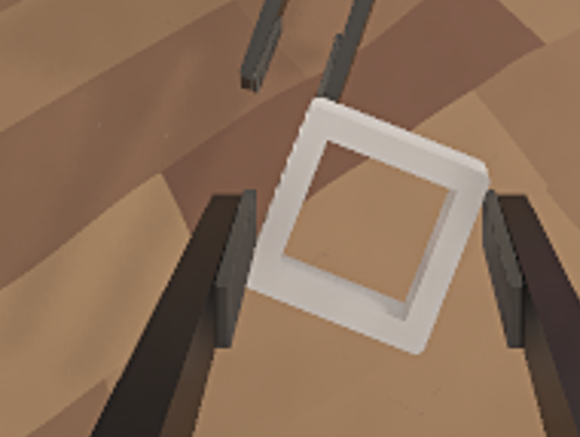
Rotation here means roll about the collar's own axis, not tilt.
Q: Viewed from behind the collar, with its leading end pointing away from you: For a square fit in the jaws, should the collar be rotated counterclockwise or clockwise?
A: counterclockwise

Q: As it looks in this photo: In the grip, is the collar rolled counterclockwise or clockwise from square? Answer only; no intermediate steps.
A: clockwise
